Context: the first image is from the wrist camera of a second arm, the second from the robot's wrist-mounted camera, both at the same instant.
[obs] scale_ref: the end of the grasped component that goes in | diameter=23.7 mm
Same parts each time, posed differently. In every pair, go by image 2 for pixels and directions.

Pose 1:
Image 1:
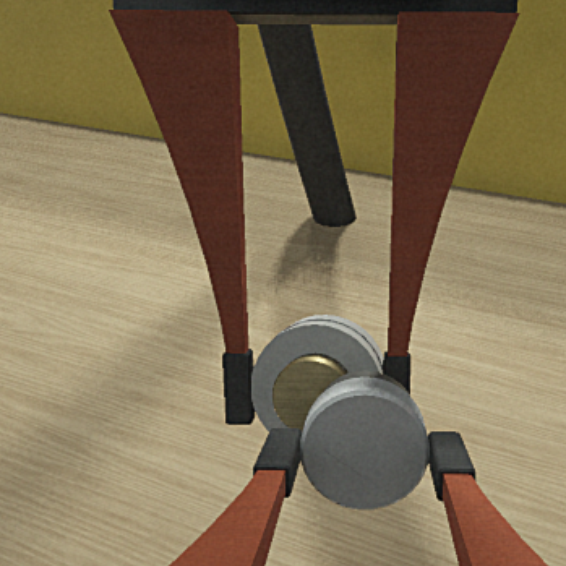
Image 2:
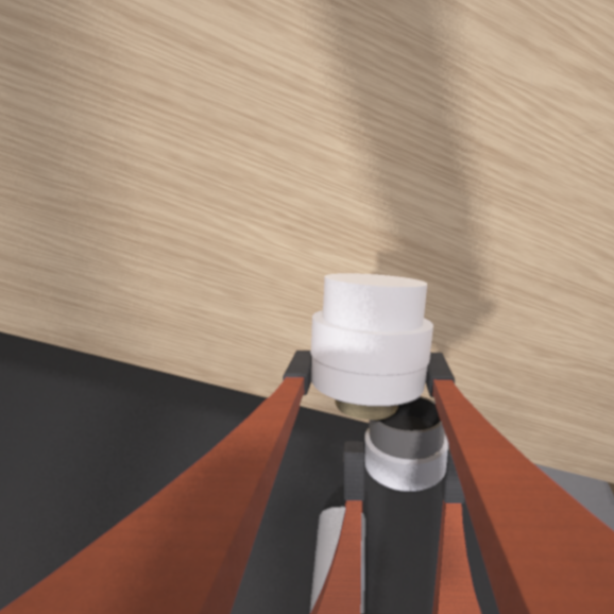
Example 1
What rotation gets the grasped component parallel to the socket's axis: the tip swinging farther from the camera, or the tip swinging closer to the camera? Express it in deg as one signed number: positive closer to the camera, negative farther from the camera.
-4
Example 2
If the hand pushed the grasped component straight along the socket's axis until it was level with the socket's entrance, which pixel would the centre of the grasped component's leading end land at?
(365, 416)

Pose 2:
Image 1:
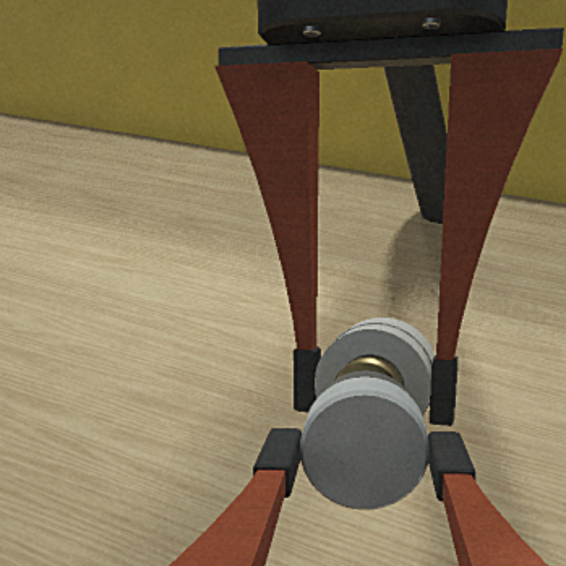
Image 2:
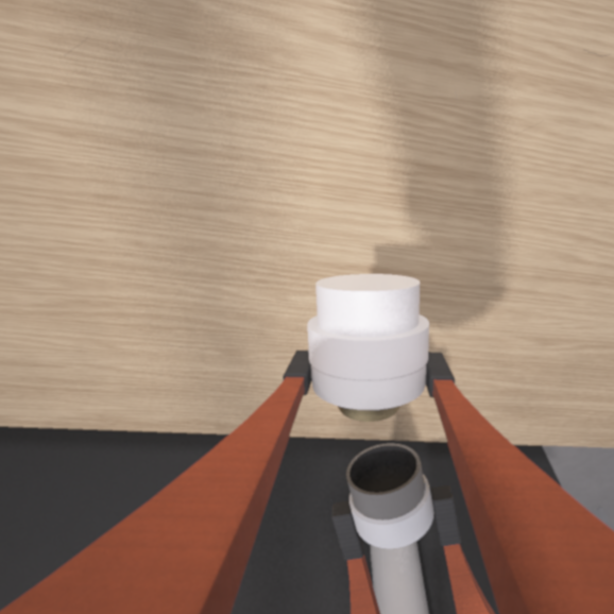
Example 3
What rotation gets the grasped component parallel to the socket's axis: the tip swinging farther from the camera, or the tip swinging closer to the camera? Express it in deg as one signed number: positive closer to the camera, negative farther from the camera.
0
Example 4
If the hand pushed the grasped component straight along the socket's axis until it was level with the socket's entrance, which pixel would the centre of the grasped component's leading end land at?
(382, 465)

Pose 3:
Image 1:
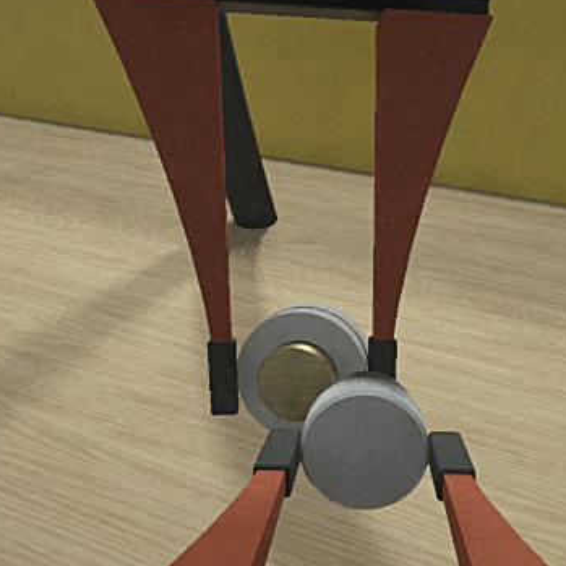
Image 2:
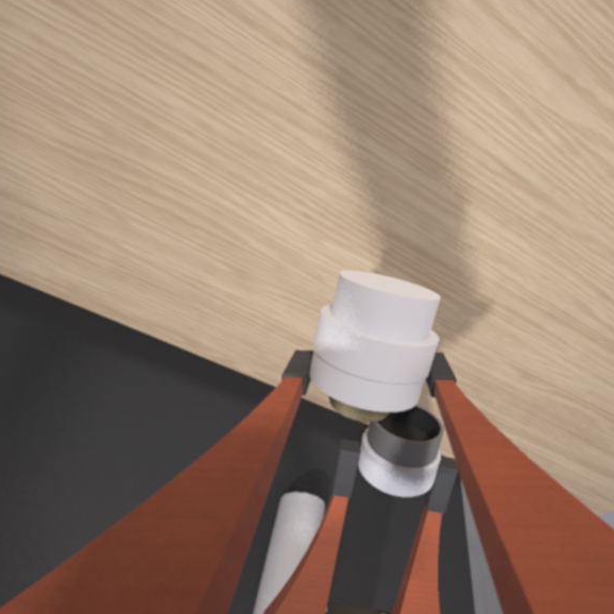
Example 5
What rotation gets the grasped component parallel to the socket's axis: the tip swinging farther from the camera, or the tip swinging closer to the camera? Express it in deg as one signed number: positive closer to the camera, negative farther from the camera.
-3
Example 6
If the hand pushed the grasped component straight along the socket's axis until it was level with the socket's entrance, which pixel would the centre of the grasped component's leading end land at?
(355, 422)
